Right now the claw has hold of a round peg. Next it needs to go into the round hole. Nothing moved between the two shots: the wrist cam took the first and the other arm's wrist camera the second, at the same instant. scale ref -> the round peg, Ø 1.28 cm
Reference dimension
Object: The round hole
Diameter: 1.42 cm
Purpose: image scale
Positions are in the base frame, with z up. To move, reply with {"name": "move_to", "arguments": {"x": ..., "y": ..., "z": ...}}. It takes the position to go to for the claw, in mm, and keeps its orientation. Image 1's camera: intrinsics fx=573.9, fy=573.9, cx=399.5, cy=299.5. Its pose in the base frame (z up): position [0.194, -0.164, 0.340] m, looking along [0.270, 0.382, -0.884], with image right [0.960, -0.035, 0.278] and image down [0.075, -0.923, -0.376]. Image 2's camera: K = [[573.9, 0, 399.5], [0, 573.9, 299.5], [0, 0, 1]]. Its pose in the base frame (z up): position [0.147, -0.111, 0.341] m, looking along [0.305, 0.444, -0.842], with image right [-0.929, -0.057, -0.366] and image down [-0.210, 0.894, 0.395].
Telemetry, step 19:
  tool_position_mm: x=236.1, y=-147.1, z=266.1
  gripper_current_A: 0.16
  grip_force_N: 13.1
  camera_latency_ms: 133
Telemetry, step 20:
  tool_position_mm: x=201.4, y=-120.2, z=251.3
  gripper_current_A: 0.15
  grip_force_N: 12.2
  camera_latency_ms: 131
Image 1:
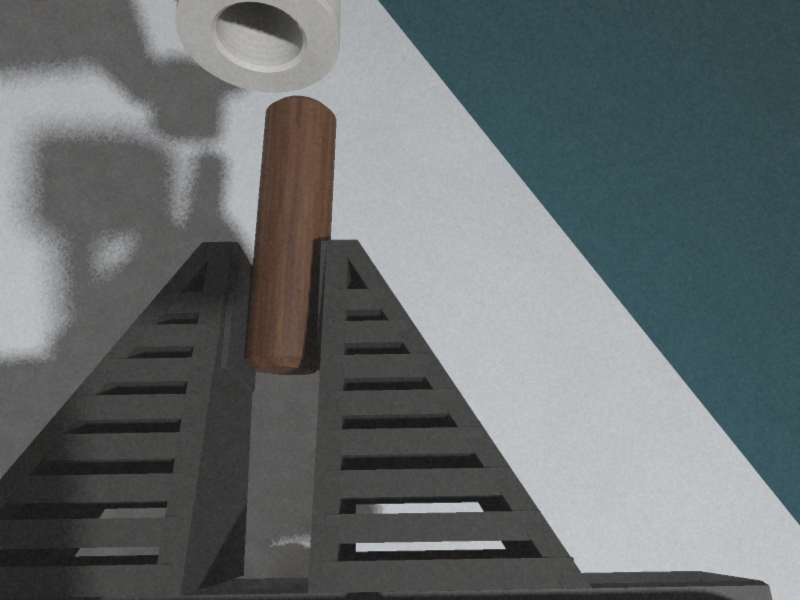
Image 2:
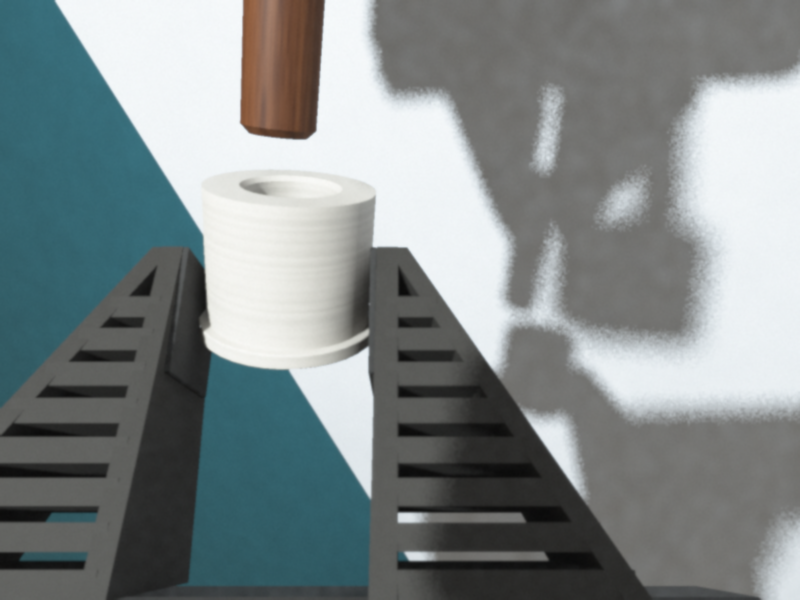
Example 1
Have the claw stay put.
{"name": "move_to", "arguments": {"x": 201.4, "y": -120.2, "z": 251.3}}
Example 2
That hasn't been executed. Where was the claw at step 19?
x=236.1, y=-147.1, z=266.1
